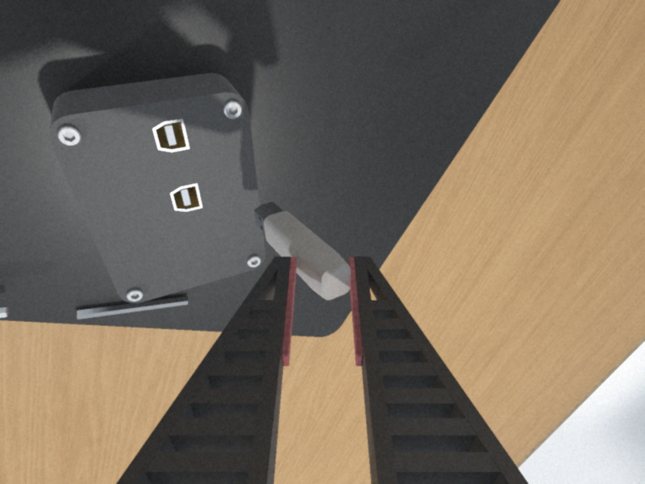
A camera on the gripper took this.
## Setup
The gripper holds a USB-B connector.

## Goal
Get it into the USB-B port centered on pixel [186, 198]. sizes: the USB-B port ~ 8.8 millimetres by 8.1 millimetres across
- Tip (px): (264, 214)
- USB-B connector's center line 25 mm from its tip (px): (294, 242)
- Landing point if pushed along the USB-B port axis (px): (253, 195)
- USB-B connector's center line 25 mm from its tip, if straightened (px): (289, 256)
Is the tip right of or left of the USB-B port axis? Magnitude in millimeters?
22.3 mm right
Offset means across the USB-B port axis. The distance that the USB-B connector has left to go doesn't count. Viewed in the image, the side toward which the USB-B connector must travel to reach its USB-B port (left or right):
Left
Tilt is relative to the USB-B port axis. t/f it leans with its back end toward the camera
true
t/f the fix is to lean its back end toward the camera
false
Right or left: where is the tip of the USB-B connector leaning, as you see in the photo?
left
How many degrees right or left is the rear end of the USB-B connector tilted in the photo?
7.2° right.
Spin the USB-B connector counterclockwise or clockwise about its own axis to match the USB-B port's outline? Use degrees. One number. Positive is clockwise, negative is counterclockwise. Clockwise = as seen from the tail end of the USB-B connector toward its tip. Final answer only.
-0.3
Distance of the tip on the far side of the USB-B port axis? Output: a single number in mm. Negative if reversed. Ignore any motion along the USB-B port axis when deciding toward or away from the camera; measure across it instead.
9.9
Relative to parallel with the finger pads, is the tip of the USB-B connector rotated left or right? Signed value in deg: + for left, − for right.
29.0
